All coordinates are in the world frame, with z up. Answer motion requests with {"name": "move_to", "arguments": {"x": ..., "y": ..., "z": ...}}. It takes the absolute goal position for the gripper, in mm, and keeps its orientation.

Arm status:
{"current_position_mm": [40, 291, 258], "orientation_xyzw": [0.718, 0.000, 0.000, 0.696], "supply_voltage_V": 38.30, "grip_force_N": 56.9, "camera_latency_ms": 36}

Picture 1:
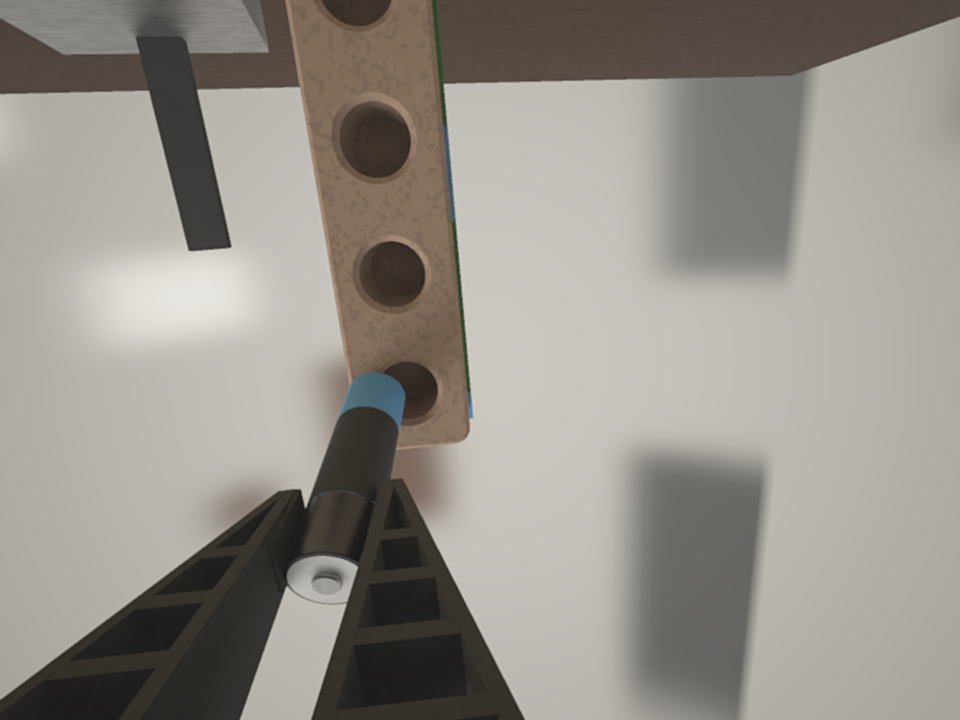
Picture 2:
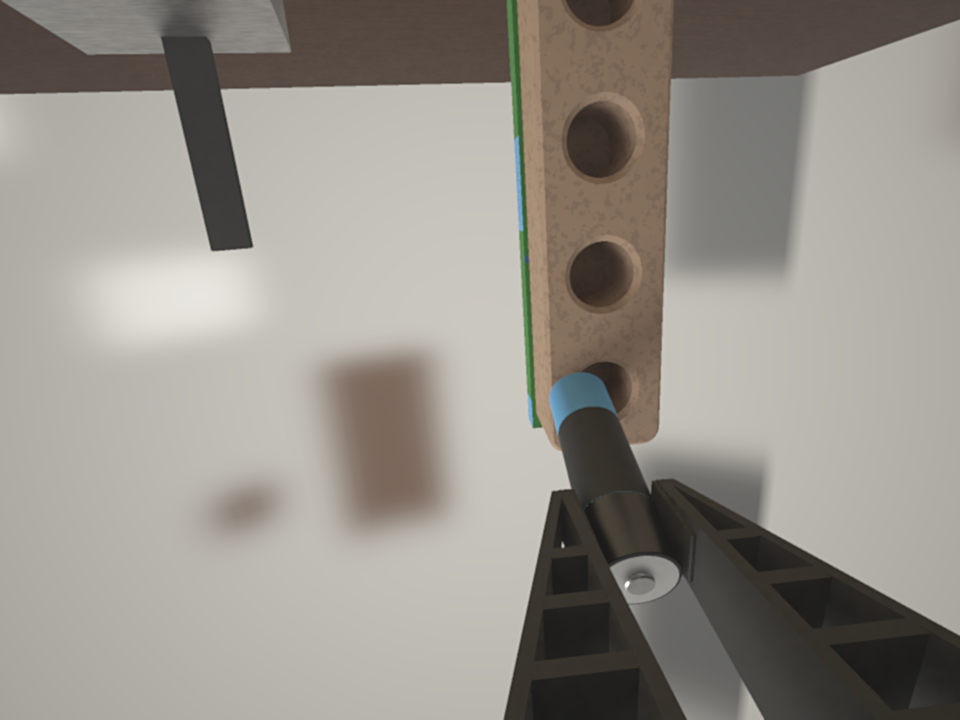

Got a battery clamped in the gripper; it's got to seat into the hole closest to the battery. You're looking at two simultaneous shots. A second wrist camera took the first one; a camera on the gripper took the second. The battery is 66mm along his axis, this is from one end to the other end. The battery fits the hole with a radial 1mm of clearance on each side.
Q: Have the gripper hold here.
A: {"name": "move_to", "arguments": {"x": 40, "y": 291, "z": 258}}
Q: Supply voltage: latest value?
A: 38.30 V
